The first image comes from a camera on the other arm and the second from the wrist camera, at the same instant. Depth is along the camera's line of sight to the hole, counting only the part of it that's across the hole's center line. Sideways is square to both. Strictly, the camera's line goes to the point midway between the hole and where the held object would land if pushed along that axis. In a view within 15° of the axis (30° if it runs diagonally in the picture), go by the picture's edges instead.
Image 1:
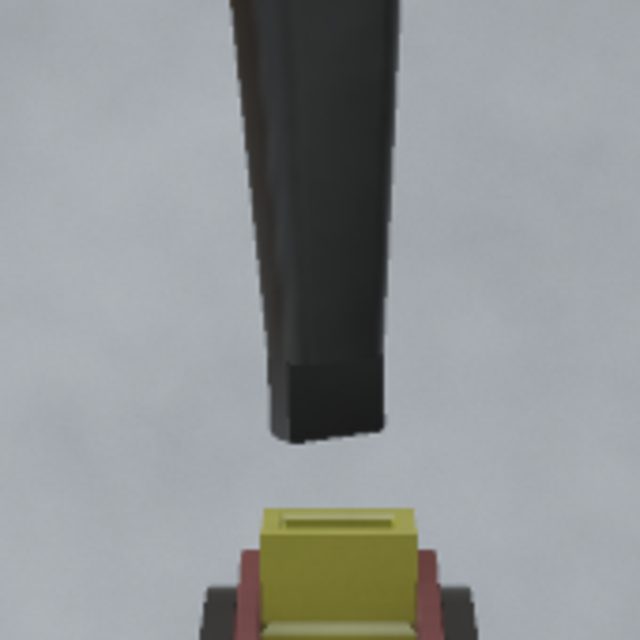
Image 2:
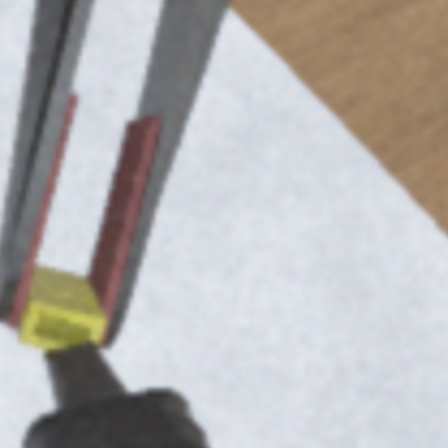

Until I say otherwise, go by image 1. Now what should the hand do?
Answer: Twist the grasped workpiece 28° clockwise, as seen from its rear end. Move the grasped workpiece 0.9 mm right and 1.1 mm closer to the camera. Then slide it straight in.
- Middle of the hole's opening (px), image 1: (338, 521)
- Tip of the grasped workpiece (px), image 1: (327, 434)
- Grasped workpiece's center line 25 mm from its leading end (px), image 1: (318, 103)
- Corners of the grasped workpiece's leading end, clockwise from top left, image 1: (273, 436), (362, 423), (382, 431), (291, 445)
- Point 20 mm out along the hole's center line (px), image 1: (338, 268)
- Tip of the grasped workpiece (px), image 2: (71, 355)
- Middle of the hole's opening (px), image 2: (62, 332)
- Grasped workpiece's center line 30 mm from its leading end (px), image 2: (104, 436)
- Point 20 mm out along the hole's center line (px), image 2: (79, 379)
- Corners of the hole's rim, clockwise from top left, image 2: (39, 314), (91, 327), (84, 349), (32, 336)
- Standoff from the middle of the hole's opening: 6.9 mm
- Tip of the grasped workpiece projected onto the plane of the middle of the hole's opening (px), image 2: (65, 339)
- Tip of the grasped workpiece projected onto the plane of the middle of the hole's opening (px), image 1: (328, 517)

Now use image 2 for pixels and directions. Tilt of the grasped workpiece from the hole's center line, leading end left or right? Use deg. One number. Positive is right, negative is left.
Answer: -1

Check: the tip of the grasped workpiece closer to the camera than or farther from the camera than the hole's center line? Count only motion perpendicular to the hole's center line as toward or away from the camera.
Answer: Farther

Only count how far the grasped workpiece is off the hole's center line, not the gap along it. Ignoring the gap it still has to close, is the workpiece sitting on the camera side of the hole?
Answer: No
